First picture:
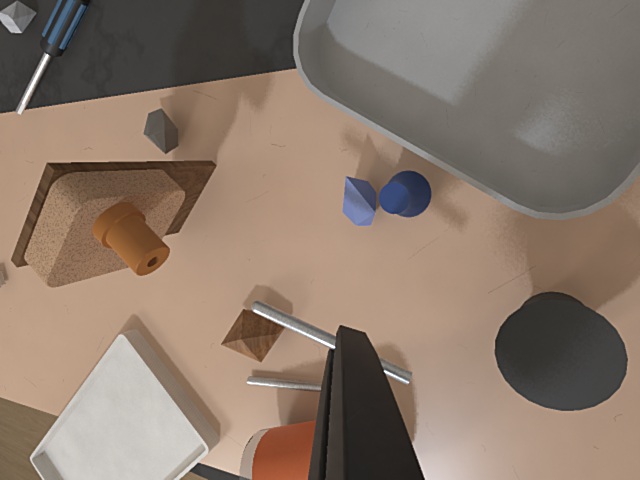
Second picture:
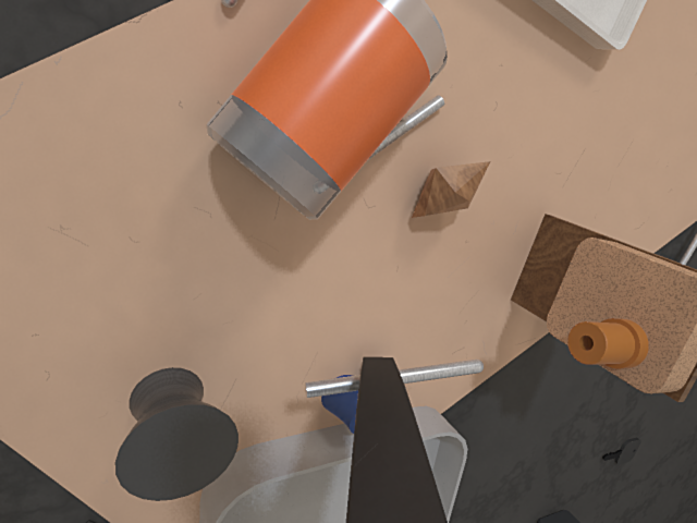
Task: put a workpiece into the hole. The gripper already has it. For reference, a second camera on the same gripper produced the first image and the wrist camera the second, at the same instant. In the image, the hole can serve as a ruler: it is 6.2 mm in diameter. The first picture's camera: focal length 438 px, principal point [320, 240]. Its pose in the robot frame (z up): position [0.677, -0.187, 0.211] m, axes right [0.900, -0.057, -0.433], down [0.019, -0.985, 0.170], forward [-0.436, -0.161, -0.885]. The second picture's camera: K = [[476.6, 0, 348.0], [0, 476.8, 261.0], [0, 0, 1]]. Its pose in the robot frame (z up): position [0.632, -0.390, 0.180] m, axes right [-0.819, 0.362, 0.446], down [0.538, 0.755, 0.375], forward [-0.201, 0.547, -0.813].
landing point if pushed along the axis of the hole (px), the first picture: [182, 232]
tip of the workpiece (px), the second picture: [482, 365]
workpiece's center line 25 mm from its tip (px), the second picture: [422, 373]
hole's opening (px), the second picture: [586, 342]
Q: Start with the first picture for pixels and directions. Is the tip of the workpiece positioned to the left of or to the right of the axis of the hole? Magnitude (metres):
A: 0.0172 m right
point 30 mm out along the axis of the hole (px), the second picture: [539, 342]
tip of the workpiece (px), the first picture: [252, 304]
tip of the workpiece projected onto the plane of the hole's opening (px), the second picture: [555, 363]
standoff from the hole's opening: 0.0445 m
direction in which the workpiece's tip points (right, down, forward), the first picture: [-0.91, -0.40, 0.13]
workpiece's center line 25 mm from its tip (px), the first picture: [307, 330]
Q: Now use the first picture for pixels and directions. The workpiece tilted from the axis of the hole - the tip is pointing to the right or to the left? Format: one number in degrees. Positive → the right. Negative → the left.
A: -20
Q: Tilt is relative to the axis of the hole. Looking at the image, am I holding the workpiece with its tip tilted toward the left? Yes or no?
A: Yes
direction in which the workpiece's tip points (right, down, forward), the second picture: [0.97, -0.07, 0.24]
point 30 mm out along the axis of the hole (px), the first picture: [198, 310]
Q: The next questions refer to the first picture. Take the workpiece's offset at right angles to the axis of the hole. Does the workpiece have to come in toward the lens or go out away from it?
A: out
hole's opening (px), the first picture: [153, 261]
